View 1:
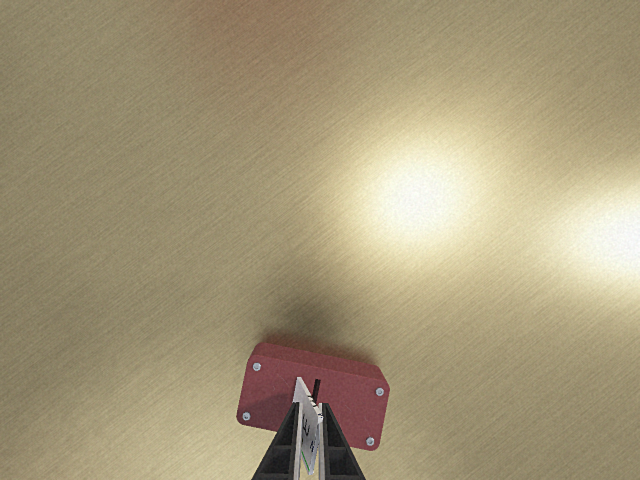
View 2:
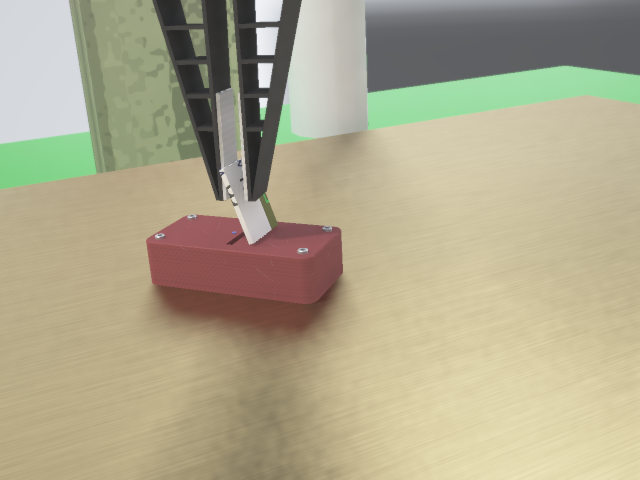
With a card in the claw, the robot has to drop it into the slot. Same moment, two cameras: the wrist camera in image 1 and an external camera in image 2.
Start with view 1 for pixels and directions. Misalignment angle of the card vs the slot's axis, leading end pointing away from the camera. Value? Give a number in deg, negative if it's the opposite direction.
-4
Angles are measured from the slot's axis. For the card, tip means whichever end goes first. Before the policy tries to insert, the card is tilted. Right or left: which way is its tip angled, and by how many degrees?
Left, 19 degrees
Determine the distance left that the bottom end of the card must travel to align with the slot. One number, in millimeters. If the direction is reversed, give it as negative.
-9.7
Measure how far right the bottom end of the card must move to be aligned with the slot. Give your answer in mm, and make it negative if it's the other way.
9.7
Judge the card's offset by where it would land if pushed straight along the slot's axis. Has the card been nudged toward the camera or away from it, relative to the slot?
Toward it
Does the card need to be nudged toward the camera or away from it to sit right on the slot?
Away from it
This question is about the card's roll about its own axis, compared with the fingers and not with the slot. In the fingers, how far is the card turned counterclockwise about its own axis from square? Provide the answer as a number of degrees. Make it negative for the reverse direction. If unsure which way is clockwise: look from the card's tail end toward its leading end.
-10
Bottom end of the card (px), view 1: [294, 400]
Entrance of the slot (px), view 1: [313, 403]
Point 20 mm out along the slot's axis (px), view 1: [313, 428]
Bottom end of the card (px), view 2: [264, 234]
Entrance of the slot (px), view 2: [243, 234]
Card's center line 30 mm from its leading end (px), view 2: [236, 166]
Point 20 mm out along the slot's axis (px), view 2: [239, 187]
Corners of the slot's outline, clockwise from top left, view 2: [225, 244], [253, 224], [259, 224], [232, 244]
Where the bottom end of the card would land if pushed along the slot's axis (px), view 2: [264, 236]
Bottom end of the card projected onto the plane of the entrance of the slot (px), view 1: [294, 399]
